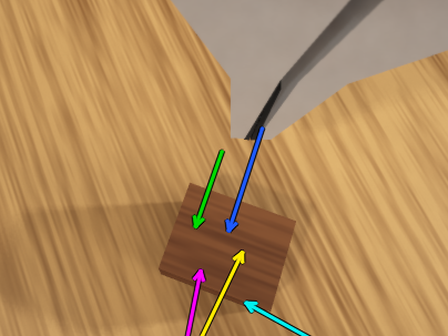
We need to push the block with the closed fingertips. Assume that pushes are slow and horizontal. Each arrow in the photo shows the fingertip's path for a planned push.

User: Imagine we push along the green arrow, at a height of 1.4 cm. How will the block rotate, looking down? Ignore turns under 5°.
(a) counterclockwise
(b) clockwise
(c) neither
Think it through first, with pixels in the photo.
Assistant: The push goes from (222, 151) to (195, 226).
In the photo, it goes mostly down.
The center of mass is at (224, 249).
The push's line passes left of the center of mass.
Pushing down, left of the center of mass, turns it counterclockwise.
Answer: a
